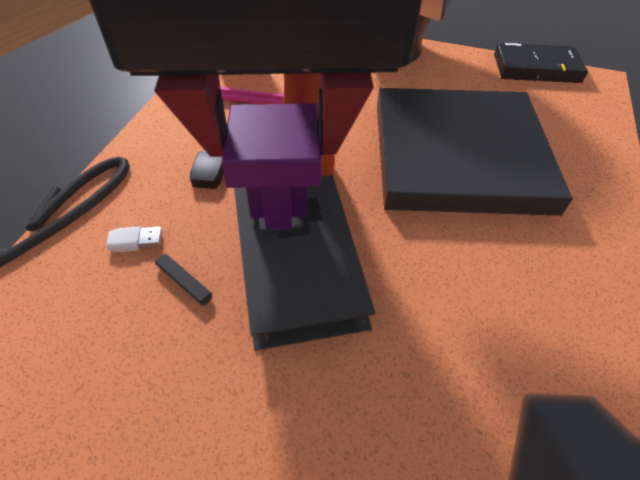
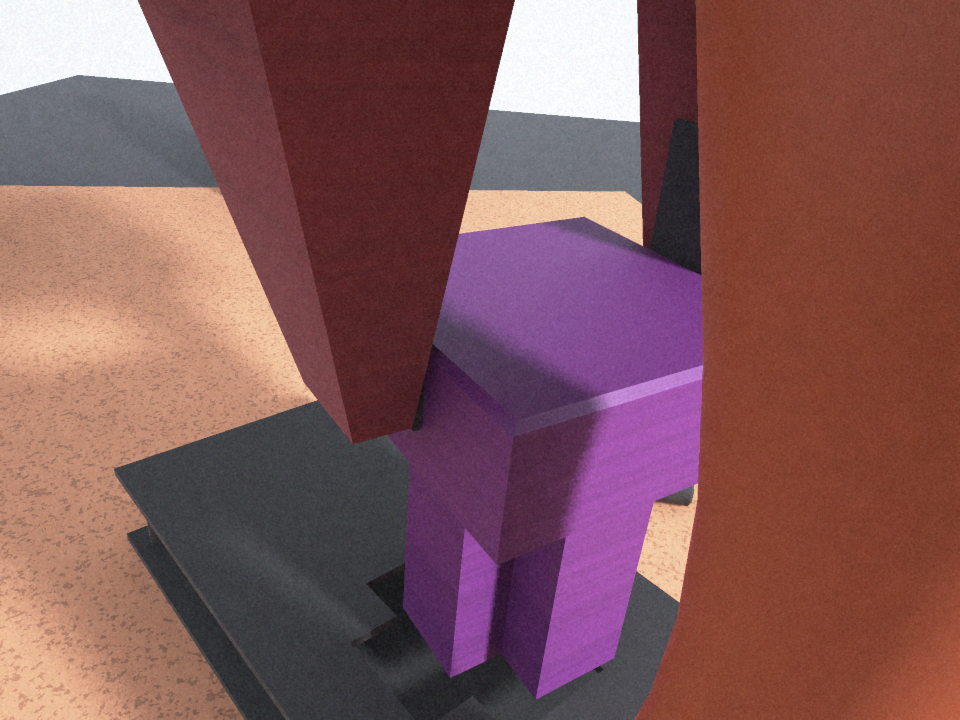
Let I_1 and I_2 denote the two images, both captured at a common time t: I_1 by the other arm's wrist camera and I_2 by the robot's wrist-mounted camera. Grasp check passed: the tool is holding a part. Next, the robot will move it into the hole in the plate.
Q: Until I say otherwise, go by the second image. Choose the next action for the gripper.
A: Twist the part 9 degrees counterclockwise, as seen from its tail end. Move the part 5.2 mm left and 2.9 mm toward the camera. Then slide it straight in.
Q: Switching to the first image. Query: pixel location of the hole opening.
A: (289, 212)
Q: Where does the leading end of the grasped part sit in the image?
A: (279, 209)
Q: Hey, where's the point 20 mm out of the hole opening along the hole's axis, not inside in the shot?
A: (288, 188)
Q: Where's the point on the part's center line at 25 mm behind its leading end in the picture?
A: (276, 178)
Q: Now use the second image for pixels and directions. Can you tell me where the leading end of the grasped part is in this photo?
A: (512, 607)
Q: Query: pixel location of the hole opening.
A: (478, 624)
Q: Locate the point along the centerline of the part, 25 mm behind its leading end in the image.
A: (530, 487)
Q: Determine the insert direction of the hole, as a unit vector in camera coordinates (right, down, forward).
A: [-0.07, 0.88, 0.47]
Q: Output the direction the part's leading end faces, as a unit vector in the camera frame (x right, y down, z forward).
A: [-0.08, 0.87, 0.49]
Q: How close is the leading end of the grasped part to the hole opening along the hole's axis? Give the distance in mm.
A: 1.8 mm
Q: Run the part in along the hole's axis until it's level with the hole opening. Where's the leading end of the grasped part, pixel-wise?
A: (511, 614)
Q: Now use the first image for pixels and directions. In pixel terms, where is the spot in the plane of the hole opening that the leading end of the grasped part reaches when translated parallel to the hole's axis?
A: (279, 211)
